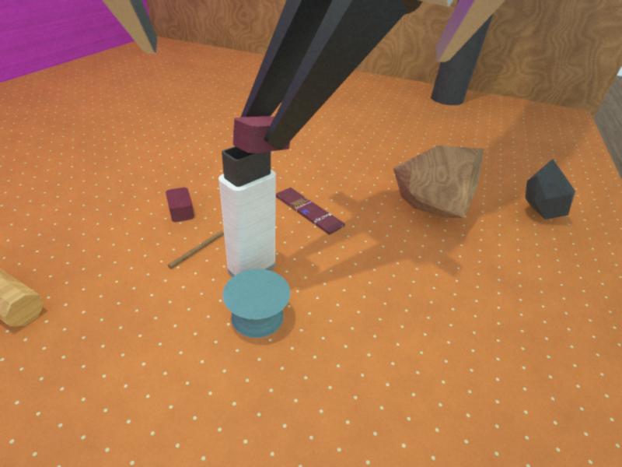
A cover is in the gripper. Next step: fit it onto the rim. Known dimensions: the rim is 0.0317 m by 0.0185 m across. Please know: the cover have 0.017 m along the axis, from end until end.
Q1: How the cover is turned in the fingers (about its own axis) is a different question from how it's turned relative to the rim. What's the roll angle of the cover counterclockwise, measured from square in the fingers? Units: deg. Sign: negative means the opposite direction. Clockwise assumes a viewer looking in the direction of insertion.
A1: -1
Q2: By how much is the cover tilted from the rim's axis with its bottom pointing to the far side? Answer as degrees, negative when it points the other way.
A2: -11
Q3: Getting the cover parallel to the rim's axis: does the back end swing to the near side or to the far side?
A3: near side
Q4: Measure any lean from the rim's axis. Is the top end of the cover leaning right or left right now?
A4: Right
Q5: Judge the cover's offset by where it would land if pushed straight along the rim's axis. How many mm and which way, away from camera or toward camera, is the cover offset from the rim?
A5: 8 mm toward the camera.
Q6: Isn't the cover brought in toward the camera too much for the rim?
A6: Yes
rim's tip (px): (246, 149)
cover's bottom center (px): (261, 146)
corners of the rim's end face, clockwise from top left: (219, 151), (256, 138), (272, 148), (235, 161)
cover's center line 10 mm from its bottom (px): (263, 131)
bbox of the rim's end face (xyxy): [219, 138, 272, 161]
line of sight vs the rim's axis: 63°
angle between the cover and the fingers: 32°
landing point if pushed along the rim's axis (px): (261, 155)
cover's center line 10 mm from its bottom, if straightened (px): (261, 132)
